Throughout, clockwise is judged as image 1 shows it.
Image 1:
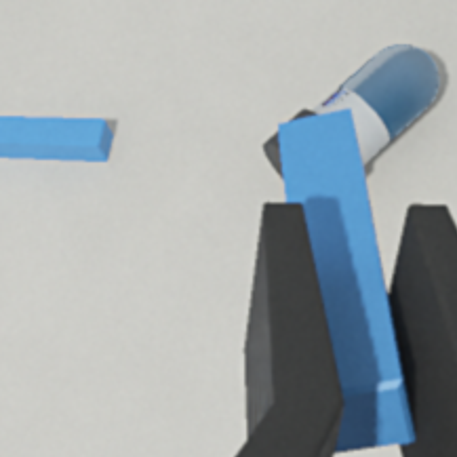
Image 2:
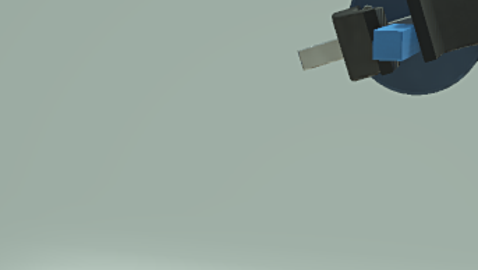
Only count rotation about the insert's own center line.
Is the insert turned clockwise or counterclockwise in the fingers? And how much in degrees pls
counterclockwise, 19°
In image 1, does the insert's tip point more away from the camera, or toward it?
away
